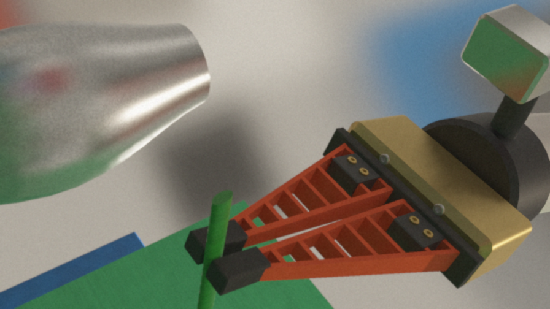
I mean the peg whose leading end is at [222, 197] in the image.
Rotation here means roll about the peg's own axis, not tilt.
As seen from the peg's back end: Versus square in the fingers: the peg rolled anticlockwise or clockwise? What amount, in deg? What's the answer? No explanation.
10° clockwise
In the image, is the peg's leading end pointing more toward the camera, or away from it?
toward
